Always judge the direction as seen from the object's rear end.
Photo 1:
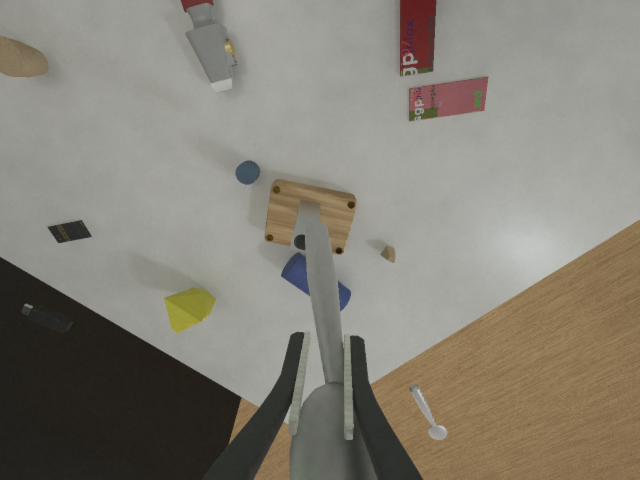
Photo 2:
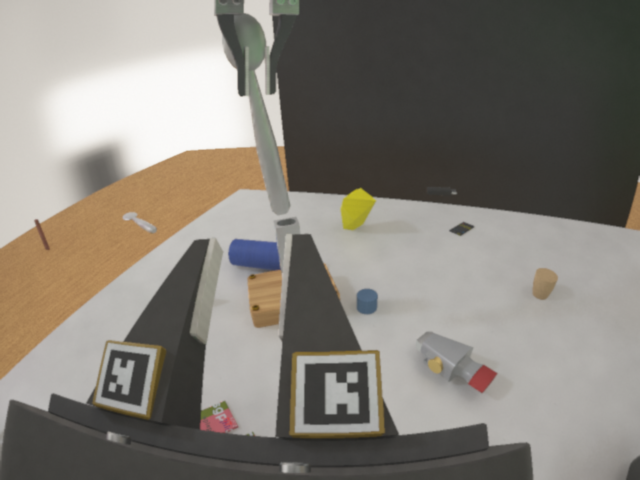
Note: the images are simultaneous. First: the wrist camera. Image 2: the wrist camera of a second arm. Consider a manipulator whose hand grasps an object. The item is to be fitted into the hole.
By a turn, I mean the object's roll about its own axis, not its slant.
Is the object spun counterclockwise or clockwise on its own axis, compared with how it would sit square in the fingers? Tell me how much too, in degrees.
20° clockwise
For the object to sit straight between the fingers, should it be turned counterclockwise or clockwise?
Counterclockwise
